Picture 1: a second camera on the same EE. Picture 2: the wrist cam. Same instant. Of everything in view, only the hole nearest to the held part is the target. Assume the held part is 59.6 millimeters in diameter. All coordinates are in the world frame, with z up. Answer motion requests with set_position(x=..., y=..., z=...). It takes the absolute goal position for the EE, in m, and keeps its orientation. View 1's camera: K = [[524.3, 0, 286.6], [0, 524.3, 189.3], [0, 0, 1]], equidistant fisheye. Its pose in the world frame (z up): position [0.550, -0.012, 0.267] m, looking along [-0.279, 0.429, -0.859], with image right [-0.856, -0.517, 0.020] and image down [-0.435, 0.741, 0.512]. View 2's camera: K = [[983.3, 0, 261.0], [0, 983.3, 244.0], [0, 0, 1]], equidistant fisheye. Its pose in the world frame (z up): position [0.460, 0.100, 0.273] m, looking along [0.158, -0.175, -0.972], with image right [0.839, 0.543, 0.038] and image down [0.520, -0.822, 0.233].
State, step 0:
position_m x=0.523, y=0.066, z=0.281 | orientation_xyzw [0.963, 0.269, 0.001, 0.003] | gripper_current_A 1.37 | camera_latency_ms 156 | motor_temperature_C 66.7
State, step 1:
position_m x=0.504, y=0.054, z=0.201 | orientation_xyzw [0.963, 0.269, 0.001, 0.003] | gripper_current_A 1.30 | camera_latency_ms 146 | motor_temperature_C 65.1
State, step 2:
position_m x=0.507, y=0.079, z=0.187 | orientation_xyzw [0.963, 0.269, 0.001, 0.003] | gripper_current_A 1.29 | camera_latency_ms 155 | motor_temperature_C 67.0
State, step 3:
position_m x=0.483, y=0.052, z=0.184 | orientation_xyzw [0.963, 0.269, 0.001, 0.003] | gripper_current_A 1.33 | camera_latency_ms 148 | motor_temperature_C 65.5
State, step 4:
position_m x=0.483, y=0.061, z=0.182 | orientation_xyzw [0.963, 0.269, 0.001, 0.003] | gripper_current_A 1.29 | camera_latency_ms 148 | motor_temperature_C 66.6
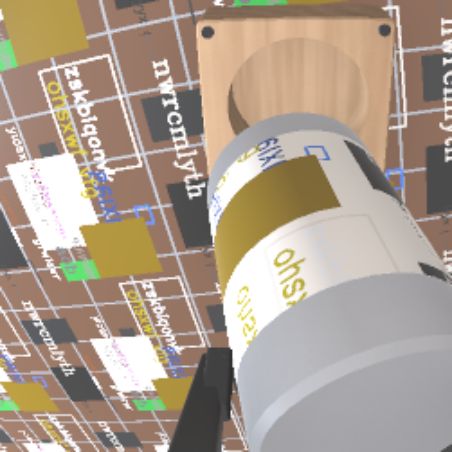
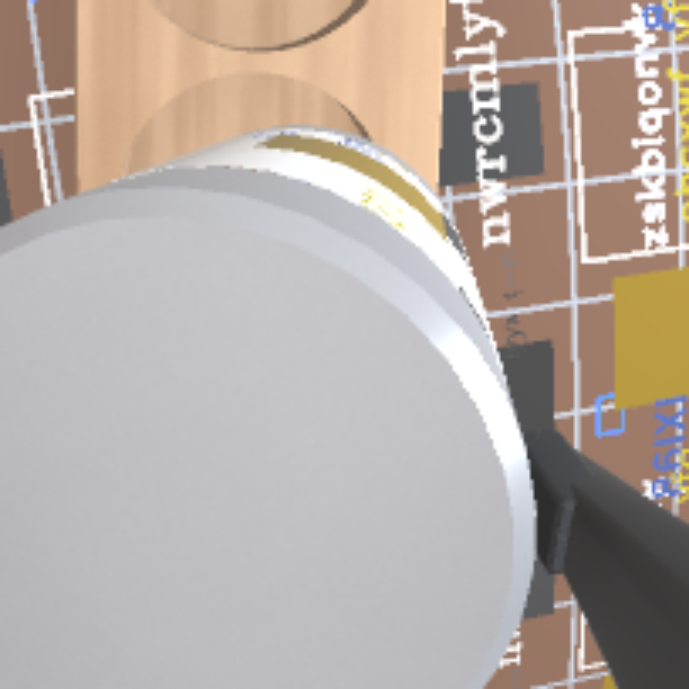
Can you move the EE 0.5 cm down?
set_position(x=0.483, y=0.061, z=0.177)
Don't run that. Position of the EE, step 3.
x=0.483, y=0.052, z=0.184
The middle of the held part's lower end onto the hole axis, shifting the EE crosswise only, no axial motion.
set_position(x=0.478, y=0.058, z=0.182)
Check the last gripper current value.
1.29 A
